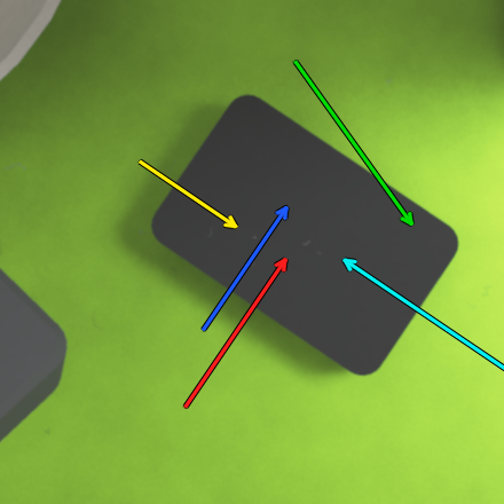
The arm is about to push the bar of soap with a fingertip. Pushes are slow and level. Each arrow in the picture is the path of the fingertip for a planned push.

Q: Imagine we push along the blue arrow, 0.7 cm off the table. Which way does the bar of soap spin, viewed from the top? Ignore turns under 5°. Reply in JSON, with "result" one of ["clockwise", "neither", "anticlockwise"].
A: {"result": "clockwise"}
